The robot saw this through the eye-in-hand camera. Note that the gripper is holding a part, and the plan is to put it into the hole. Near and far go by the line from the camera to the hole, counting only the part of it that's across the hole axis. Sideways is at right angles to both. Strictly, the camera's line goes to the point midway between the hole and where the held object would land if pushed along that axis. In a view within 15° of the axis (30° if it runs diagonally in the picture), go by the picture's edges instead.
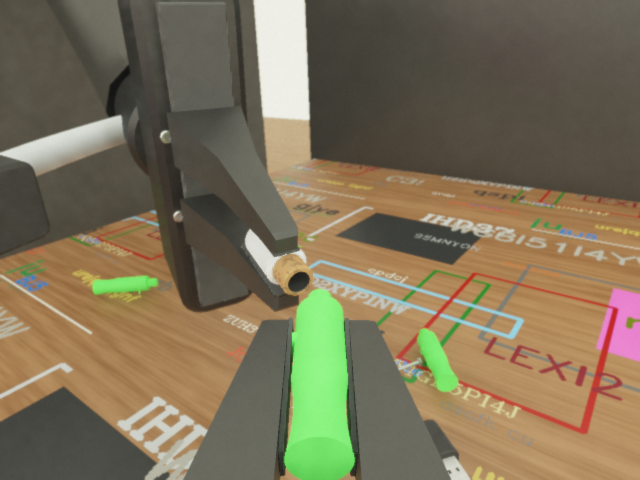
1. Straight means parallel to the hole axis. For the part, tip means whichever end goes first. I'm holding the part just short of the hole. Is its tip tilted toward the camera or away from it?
Away from the camera.

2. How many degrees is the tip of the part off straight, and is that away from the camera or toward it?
16°, away from the camera

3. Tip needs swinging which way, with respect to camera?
Toward the camera.

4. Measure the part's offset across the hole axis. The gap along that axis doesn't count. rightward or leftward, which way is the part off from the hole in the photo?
rightward

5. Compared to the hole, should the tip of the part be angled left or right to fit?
Left.

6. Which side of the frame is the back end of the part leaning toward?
Left

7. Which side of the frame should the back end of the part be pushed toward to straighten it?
Right
